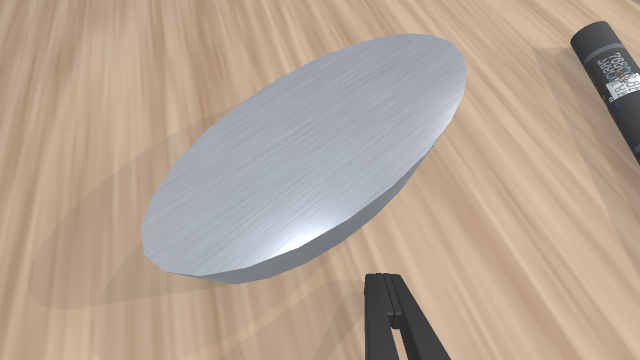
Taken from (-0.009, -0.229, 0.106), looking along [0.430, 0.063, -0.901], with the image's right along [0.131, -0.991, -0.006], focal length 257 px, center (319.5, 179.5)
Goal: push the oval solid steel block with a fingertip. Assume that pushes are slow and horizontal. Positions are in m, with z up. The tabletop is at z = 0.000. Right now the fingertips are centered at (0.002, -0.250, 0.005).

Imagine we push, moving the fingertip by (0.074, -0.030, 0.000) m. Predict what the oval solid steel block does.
It slides along with almost no turn.

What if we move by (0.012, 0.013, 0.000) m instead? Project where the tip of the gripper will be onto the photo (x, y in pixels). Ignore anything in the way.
(349, 242)
